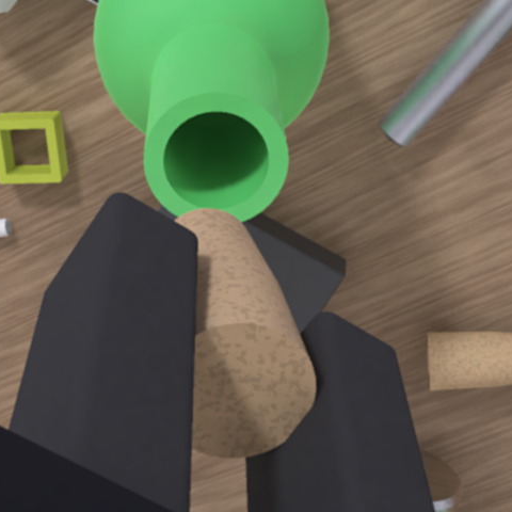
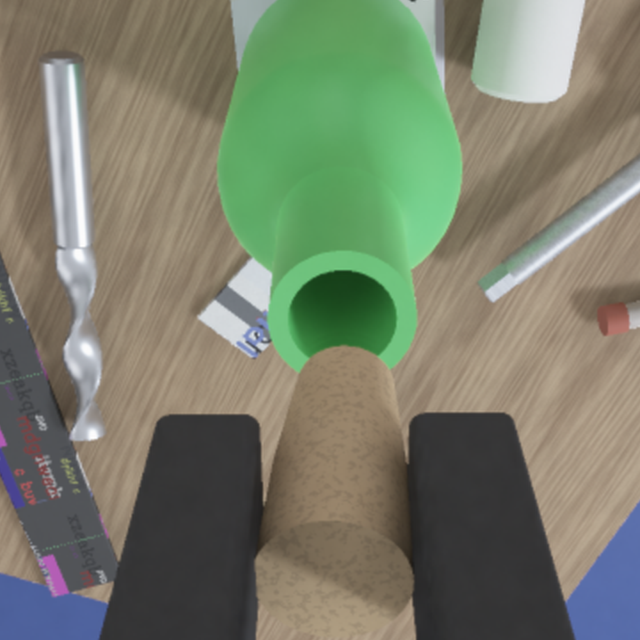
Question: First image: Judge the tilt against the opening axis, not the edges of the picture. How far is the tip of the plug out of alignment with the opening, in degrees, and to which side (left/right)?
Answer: 5 degrees, left
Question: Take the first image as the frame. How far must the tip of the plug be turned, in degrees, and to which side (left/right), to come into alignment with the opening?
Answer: 5 degrees, right
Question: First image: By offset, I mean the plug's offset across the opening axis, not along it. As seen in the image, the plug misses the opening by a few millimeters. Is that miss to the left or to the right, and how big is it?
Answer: To the left, 2.1 mm
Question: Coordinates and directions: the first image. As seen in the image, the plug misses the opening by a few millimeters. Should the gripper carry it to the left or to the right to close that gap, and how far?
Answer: To the right, 2.1 mm
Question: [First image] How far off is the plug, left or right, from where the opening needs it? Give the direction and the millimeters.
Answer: 2.1 mm left
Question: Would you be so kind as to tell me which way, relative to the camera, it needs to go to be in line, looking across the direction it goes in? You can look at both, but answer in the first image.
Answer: Toward the camera
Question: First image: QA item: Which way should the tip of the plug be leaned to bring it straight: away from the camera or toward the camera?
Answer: The tip should be leaned 2° toward the camera.
